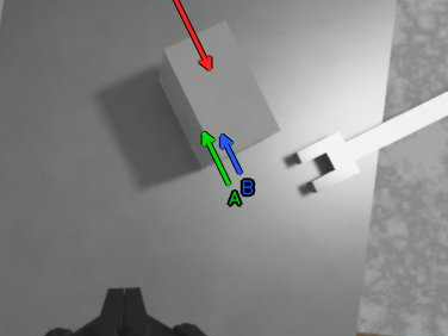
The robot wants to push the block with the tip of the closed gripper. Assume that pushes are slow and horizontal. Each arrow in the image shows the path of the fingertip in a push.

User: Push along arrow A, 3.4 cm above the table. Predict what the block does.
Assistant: It slides, and turns clockwise by about 20° (seen from above).
